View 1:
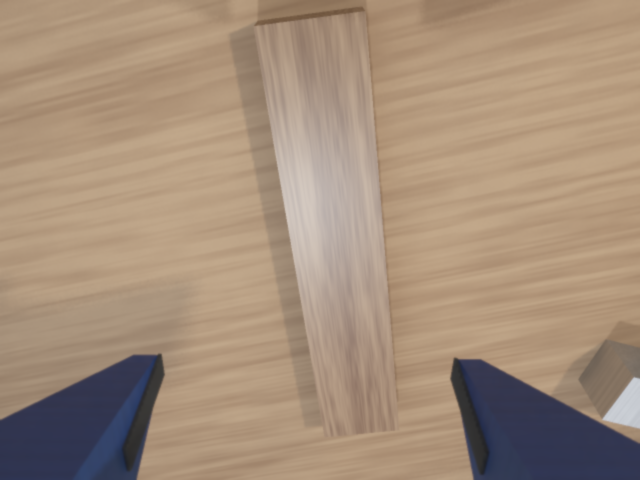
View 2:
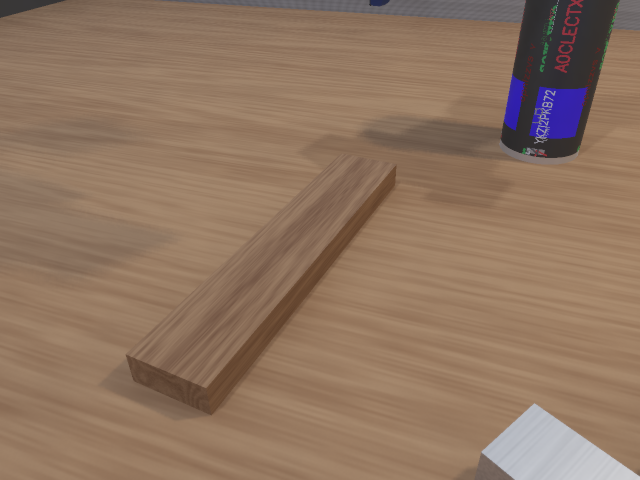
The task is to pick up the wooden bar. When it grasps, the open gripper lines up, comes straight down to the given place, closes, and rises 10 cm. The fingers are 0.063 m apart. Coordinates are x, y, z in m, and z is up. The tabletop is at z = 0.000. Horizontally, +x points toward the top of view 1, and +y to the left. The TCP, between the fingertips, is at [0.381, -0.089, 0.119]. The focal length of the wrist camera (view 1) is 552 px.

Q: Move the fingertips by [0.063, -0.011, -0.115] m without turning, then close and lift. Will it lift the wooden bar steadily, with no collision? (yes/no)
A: no

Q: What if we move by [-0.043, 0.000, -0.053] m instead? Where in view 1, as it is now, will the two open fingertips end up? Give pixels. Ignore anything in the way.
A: [218, 356] and [403, 359]
